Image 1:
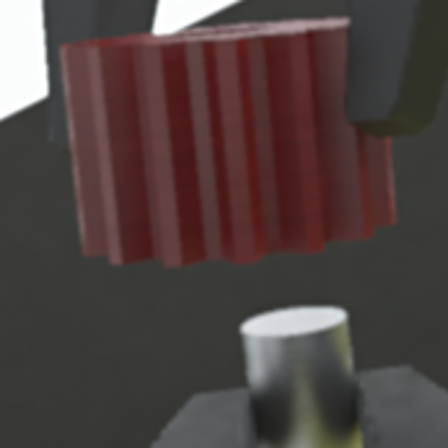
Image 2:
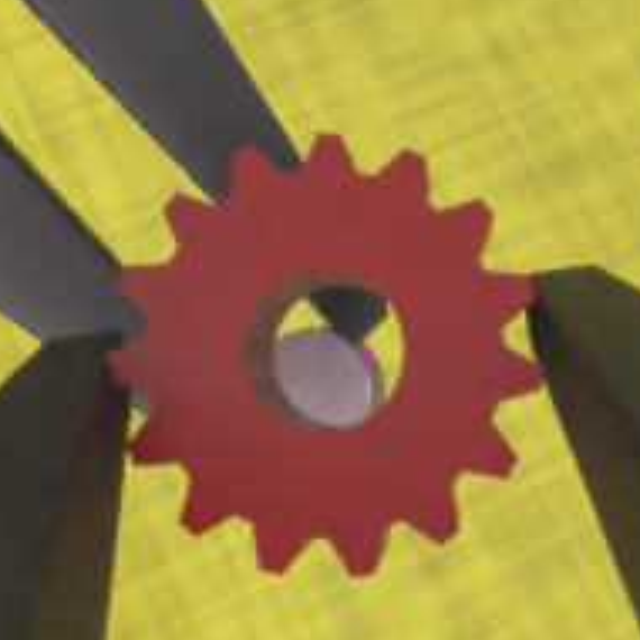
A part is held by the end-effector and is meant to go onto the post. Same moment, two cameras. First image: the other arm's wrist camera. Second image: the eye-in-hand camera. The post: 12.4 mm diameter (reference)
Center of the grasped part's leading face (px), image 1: (239, 229)
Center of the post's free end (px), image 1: (294, 321)
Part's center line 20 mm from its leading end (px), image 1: (223, 58)
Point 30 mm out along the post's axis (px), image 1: (261, 68)
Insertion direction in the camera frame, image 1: [0.12, 0.99, 0.11]
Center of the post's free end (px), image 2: (309, 389)
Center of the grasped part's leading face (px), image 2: (342, 354)
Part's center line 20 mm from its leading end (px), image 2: (325, 350)
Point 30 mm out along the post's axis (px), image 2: (295, 389)
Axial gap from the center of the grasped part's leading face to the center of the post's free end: 11.7 mm
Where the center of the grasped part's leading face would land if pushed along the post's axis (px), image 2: (344, 357)
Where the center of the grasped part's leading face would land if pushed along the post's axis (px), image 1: (252, 326)
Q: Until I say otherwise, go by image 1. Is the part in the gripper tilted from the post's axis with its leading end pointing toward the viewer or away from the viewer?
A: Away
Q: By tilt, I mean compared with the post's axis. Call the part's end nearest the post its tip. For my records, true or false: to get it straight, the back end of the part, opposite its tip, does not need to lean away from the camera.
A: False
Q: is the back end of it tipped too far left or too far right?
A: right
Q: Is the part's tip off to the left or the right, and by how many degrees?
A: The left, 2.1°
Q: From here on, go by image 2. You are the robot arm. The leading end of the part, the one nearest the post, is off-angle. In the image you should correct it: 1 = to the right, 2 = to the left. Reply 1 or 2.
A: 2
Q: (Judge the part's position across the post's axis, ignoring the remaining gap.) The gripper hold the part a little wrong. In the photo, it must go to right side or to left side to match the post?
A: Left side
